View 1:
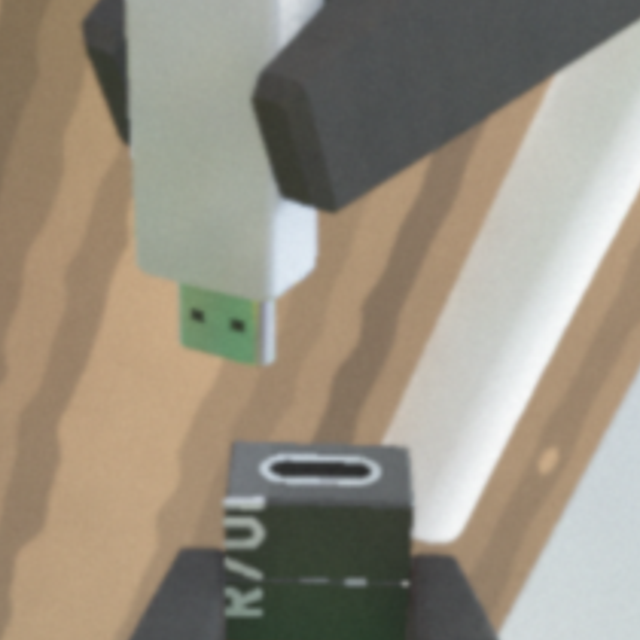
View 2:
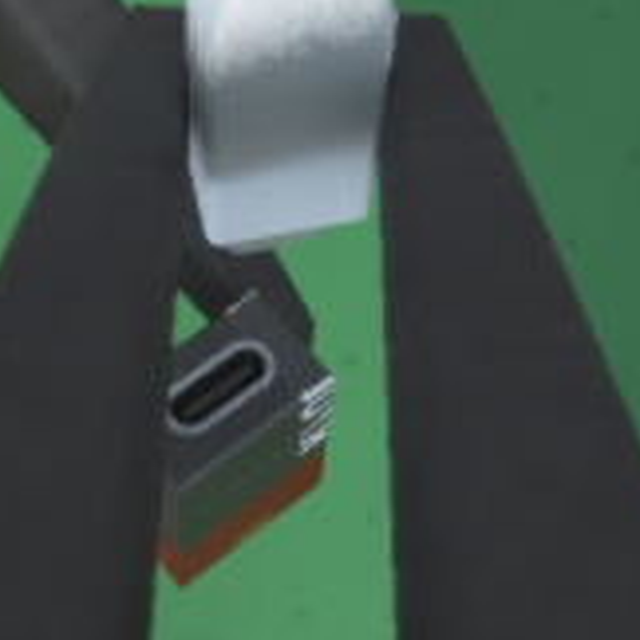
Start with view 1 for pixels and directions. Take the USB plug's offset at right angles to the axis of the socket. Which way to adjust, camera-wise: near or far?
Far.
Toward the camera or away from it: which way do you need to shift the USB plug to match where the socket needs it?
Away
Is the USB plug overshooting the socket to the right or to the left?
left
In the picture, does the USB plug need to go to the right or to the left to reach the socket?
It needs to go to the right.
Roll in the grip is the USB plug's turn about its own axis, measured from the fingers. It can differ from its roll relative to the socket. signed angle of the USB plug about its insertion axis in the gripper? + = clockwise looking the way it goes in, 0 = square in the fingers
-14°
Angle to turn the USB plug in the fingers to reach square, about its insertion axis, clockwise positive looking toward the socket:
+14°
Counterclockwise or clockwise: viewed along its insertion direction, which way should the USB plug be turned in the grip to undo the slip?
It should be turned clockwise in the grip.
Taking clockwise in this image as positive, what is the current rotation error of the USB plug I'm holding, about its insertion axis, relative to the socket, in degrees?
+26°
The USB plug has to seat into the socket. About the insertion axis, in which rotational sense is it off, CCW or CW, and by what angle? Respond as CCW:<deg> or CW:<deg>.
CW:26
